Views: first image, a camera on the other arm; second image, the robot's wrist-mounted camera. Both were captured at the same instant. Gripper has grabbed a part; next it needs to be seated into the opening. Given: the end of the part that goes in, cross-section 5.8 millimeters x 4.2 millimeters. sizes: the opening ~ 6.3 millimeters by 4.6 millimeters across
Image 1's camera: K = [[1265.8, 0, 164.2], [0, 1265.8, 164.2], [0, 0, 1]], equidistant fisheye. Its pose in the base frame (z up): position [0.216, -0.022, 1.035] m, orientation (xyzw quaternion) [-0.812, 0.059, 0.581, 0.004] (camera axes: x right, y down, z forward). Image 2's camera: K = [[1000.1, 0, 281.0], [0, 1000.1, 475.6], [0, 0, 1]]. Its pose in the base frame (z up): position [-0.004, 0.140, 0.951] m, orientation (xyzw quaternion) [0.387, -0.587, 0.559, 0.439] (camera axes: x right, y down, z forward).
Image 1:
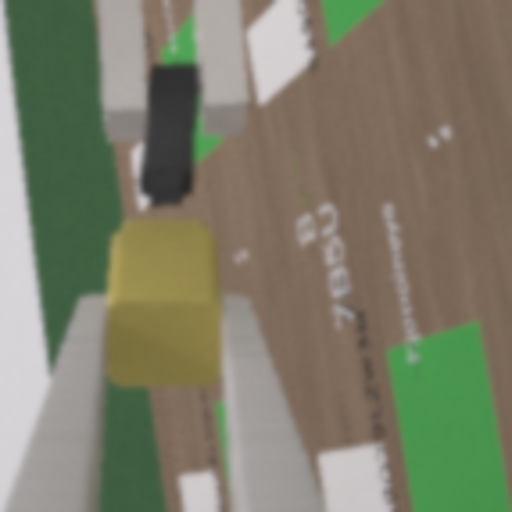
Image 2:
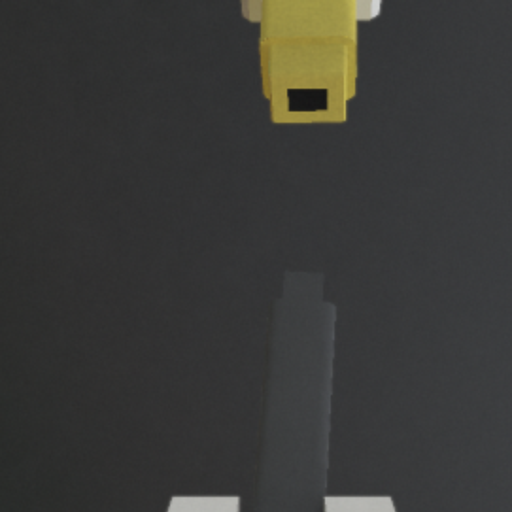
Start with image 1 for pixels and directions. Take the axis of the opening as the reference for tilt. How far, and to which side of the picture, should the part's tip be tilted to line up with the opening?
2° to the right
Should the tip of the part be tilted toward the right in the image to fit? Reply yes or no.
yes
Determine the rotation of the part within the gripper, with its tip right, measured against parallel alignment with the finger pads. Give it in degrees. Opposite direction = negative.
-4
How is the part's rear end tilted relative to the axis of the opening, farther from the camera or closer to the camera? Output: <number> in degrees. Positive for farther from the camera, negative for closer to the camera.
0
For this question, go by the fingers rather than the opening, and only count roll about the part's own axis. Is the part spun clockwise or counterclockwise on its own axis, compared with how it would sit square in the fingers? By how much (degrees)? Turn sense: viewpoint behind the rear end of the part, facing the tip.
0 degrees
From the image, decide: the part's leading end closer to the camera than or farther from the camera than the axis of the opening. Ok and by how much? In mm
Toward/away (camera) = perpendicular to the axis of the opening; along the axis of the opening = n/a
5 mm farther
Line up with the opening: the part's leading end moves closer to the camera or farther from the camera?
Closer
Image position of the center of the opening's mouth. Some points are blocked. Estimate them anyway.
(164, 249)
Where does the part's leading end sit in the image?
(165, 196)
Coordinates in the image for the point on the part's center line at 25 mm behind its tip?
(169, 140)
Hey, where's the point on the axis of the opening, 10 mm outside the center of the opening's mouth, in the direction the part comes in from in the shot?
(164, 220)
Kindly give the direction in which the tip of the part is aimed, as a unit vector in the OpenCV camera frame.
[-0.03, 0.40, -0.92]
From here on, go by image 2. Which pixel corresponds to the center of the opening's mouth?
(307, 100)
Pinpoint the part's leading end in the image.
(304, 280)
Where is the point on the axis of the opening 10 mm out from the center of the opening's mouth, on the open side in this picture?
(306, 150)
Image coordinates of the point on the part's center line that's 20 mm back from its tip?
(296, 398)
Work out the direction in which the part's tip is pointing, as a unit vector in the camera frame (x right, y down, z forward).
[0.07, -0.91, 0.40]
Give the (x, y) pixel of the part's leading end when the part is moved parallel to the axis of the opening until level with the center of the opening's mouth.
(308, 124)
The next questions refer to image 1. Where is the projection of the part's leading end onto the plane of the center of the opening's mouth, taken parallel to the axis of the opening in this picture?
(165, 280)
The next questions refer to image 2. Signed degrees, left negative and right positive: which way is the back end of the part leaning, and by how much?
-2°
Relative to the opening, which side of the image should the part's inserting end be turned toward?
Left
